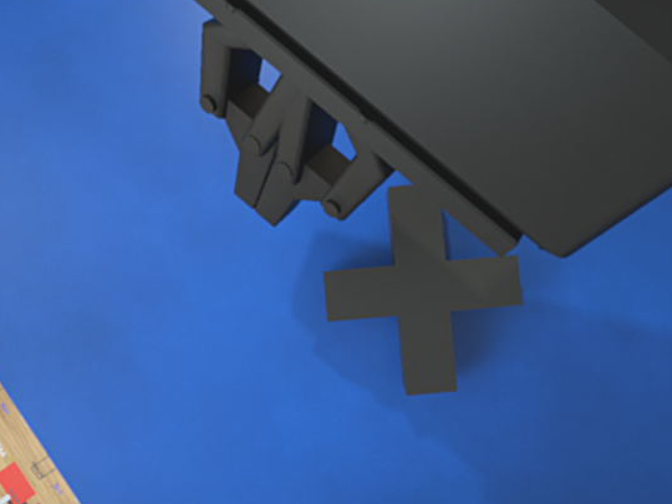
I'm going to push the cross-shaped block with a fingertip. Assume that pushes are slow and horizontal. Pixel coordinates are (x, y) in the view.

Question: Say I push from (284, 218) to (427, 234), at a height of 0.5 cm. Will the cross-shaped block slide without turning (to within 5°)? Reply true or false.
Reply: false
